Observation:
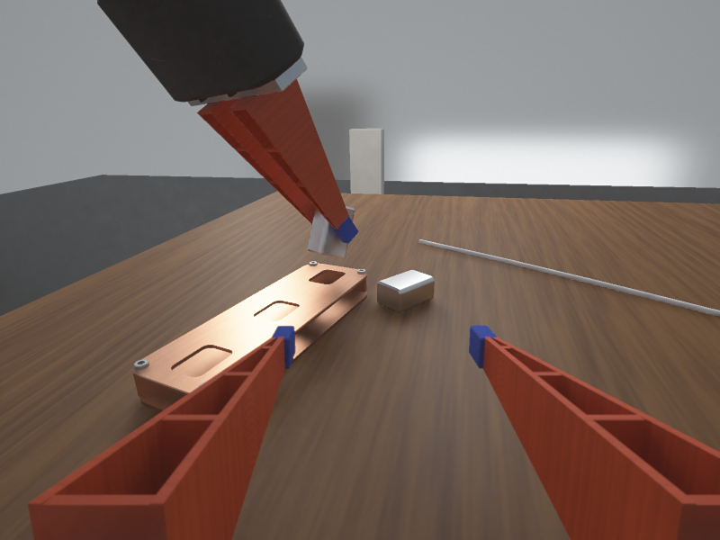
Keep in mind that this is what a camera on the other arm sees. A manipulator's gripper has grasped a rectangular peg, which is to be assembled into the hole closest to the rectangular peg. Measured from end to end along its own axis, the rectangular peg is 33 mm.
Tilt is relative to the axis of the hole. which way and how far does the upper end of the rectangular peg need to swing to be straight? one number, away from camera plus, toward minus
-14°

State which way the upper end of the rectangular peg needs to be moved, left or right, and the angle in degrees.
Left, 14 degrees

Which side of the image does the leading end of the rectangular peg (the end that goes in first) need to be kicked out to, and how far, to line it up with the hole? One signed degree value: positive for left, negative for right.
-14°
